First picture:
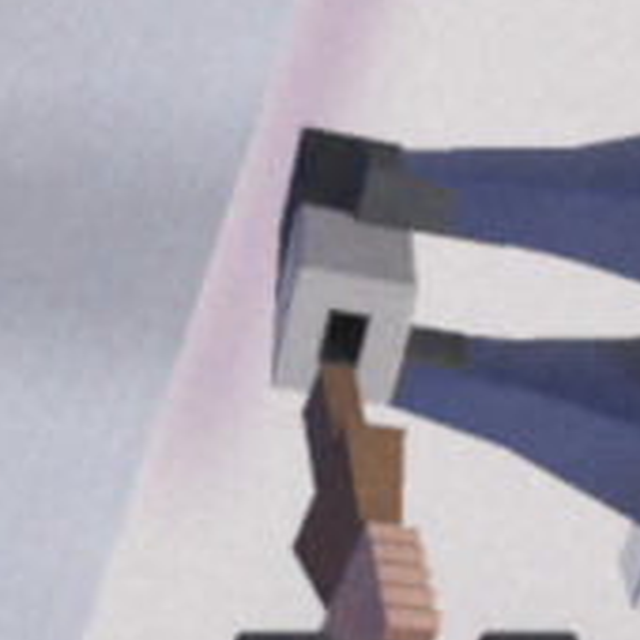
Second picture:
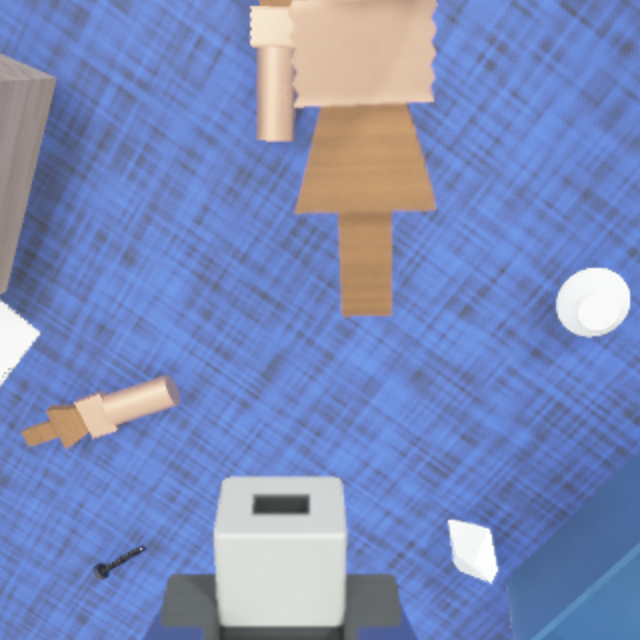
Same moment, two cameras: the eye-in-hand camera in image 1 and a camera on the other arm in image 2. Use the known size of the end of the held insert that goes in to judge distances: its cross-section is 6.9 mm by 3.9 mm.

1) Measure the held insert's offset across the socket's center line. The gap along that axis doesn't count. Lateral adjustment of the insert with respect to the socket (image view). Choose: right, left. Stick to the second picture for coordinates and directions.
Left
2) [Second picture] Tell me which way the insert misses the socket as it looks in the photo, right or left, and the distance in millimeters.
Right, 12 millimeters
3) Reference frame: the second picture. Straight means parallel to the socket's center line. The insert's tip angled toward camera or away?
away
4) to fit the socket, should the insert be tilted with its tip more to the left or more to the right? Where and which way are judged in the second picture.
left
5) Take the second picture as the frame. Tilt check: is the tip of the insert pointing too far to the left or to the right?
right
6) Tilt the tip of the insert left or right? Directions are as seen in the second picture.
Left
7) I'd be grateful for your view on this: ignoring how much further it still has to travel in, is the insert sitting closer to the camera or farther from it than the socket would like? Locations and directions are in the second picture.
farther
